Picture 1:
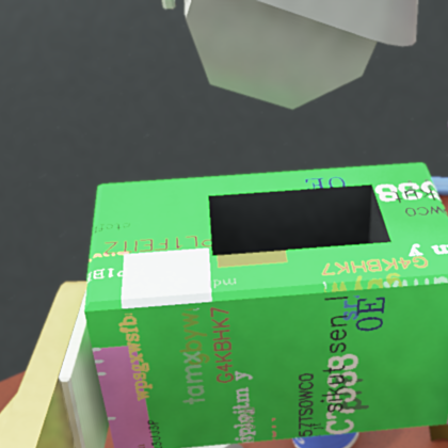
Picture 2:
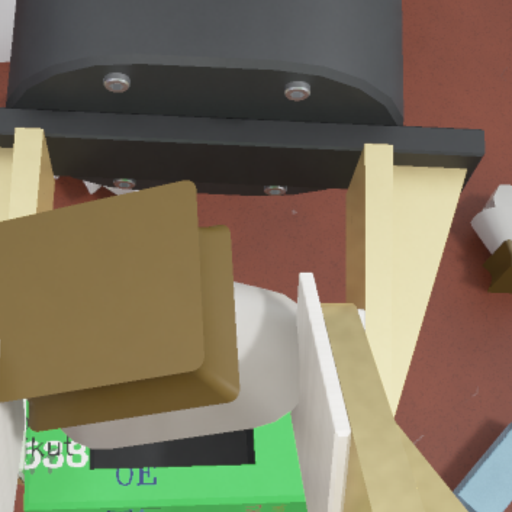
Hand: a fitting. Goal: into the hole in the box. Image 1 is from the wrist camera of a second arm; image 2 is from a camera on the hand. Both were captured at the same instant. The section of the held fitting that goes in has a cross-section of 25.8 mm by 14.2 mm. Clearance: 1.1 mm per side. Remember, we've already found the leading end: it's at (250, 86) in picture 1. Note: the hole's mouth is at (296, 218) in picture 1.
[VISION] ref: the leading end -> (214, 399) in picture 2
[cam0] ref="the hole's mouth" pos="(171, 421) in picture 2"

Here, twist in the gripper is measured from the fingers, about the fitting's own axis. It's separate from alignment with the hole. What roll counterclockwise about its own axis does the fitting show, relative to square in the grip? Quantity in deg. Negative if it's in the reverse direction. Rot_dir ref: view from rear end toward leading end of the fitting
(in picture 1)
1
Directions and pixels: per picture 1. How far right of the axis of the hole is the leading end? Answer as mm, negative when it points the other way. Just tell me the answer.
-6.7
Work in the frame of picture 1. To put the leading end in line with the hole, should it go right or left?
right
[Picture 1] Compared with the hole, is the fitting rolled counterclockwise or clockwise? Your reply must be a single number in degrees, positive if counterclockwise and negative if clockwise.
0
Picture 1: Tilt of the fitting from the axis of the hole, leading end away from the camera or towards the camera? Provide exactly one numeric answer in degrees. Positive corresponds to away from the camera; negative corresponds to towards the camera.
-5
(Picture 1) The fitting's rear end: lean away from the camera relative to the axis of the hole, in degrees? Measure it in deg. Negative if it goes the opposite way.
5
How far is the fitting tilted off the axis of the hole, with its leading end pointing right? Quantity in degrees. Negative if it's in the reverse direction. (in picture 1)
-21
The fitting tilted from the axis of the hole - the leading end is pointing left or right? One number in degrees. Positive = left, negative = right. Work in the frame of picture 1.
21
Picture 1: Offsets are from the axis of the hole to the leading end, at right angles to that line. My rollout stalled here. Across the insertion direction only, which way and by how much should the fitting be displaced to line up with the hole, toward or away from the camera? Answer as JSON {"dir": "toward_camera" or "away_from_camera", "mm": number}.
{"dir": "toward_camera", "mm": 4.1}
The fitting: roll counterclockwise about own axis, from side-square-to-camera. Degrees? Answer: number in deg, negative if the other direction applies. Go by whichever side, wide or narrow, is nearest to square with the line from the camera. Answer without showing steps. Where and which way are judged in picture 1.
12
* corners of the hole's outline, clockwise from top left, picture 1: (207, 195), (372, 184), (392, 242), (211, 256)
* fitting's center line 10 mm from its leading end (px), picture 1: (273, 24)
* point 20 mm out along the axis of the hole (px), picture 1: (296, 107)
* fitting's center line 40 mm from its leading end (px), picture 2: (104, 307)
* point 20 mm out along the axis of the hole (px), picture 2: (171, 376)
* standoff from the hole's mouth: 21.4 mm
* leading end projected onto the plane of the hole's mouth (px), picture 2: (209, 445)
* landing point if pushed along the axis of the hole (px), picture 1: (254, 204)
